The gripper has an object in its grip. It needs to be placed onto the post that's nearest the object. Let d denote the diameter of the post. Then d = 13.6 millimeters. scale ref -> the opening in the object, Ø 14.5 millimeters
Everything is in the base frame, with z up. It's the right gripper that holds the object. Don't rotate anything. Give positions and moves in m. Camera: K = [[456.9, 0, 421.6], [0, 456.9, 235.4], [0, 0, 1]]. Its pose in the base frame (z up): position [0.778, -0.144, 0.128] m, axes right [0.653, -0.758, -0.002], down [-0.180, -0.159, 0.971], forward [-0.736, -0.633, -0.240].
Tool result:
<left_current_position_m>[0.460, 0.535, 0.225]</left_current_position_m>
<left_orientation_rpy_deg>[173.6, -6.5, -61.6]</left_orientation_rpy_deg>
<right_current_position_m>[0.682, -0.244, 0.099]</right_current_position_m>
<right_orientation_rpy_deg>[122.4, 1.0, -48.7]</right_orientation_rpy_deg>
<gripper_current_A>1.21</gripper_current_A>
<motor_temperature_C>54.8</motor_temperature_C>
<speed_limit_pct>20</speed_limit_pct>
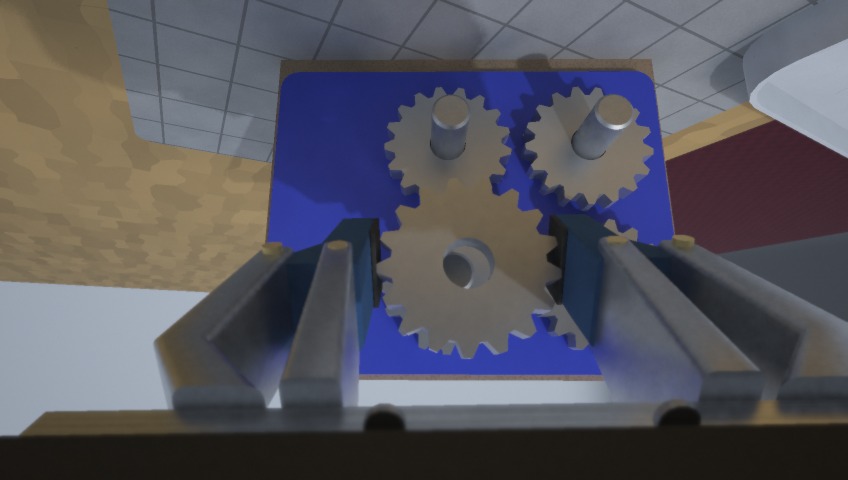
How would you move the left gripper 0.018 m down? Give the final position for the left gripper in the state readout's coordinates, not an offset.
[0.460, 0.535, 0.207]
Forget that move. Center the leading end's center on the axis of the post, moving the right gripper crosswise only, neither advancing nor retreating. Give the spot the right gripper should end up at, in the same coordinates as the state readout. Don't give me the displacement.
[0.680, -0.242, 0.098]
